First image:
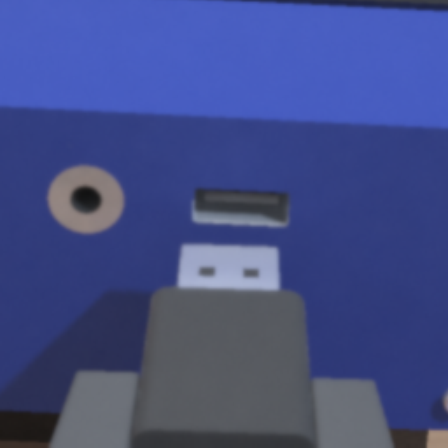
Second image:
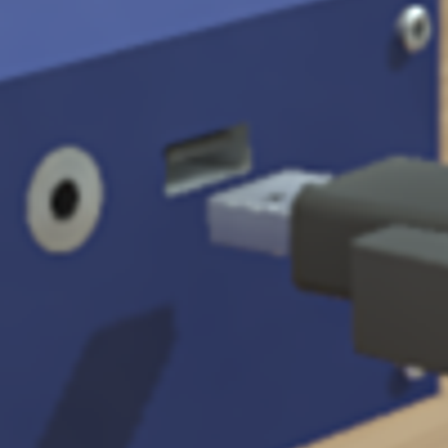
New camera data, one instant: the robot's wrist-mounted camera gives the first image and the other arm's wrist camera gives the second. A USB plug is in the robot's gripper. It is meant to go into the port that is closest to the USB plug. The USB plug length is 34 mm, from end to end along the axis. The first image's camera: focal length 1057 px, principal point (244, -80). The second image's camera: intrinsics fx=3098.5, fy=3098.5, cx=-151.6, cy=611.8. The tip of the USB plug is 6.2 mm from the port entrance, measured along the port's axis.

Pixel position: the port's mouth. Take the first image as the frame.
(241, 207)
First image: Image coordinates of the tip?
(229, 260)
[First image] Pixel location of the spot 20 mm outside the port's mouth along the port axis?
(239, 304)
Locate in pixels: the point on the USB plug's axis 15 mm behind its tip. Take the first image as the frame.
(226, 340)
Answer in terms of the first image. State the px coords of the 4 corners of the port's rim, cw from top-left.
(194, 187), (290, 192), (287, 226), (192, 221)
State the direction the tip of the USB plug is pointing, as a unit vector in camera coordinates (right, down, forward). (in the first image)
[0.01, -0.29, 0.96]
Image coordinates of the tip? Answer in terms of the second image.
(248, 206)
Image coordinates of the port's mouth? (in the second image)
(207, 158)
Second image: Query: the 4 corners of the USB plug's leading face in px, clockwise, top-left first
(206, 197), (288, 170), (289, 215), (208, 243)
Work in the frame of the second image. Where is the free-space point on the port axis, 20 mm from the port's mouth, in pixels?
(368, 183)
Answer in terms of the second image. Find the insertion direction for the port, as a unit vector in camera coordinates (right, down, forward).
[-0.67, -0.22, 0.71]
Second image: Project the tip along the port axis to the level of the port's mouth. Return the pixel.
(200, 198)
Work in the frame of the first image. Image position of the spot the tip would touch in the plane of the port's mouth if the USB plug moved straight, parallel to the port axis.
(230, 232)
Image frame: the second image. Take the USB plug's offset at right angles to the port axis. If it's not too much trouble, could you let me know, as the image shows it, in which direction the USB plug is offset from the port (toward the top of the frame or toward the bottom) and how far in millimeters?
Toward the bottom of the frame, 4 mm
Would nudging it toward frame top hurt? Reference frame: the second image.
No
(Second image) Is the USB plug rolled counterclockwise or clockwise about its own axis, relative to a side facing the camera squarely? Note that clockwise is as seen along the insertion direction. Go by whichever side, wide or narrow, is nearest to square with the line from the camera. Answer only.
counterclockwise
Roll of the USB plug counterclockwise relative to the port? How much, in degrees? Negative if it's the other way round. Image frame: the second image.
1.1
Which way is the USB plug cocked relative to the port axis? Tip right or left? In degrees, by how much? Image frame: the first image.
0.0°
